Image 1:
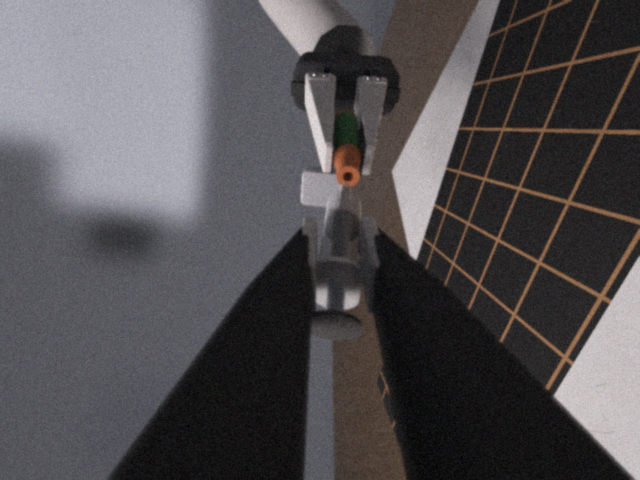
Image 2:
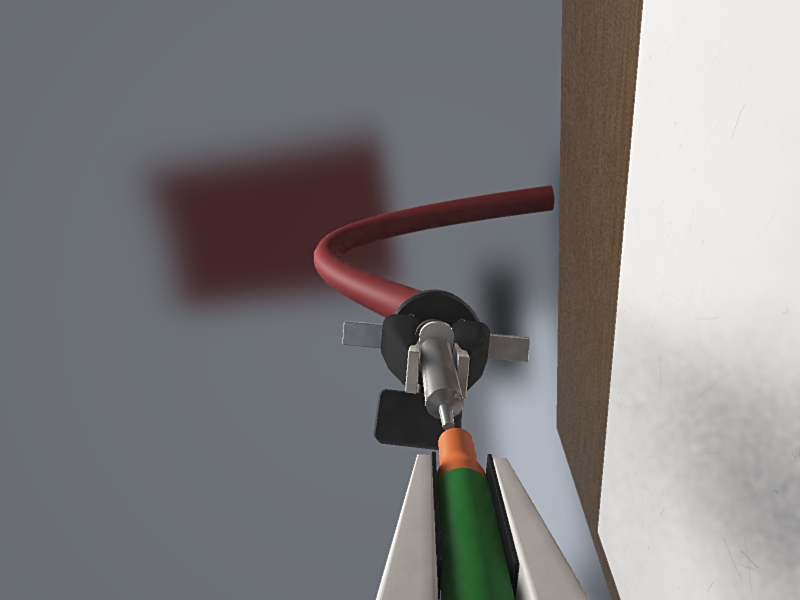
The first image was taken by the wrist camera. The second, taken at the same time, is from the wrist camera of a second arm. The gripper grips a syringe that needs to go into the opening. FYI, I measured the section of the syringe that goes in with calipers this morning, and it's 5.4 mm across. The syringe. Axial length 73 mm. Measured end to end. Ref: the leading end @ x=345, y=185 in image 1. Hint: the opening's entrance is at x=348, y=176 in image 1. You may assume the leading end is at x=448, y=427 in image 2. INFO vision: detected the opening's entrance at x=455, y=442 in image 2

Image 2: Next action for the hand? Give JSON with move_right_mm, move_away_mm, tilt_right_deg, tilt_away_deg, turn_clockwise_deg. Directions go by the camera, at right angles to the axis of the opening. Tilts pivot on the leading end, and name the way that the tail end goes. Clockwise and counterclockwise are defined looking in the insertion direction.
{"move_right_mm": 1.8, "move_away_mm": -1.6, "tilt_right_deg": 2, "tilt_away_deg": 7, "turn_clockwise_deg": 0}
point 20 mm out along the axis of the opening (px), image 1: x=348, y=198
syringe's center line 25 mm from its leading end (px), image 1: x=342, y=222
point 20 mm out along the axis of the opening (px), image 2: x=451, y=410
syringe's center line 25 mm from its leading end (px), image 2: x=441, y=387
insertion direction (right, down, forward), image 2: [-0.05, 0.29, -0.96]
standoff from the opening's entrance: 11.8 mm
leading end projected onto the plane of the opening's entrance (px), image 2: x=451, y=447
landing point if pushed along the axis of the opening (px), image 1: x=345, y=173

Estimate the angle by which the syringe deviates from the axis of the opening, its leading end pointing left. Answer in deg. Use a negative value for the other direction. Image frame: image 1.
-4

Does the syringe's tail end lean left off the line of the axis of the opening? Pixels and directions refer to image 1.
yes
